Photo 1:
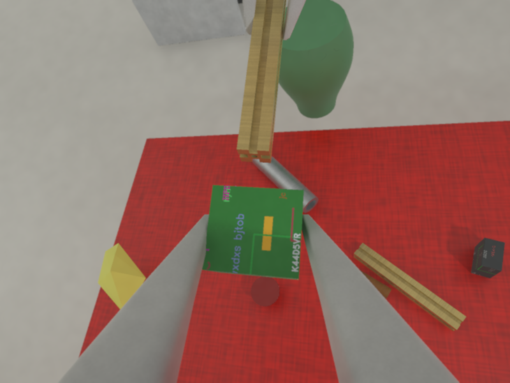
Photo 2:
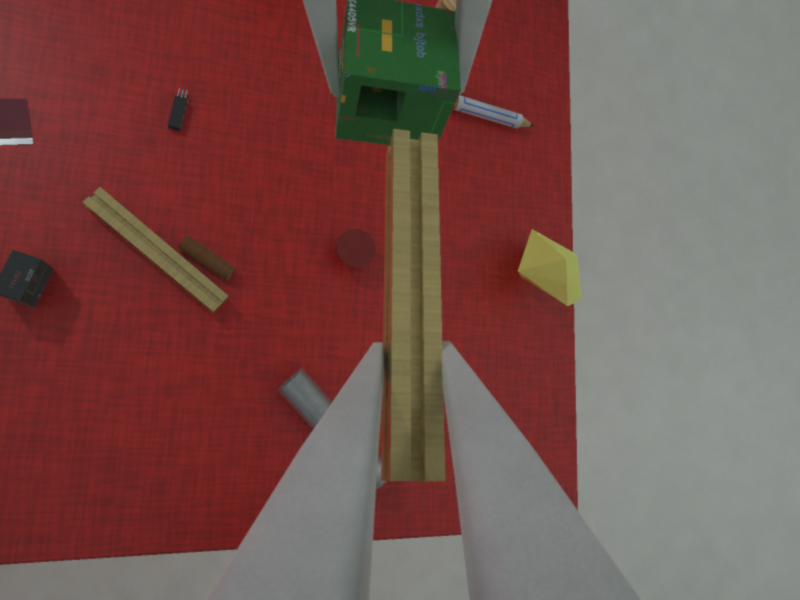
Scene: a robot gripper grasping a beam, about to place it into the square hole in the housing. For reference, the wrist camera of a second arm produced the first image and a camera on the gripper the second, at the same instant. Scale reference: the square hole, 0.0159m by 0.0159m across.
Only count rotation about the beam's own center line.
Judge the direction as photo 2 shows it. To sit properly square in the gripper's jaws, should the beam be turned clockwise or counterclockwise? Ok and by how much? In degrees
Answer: counterclockwise, 13°
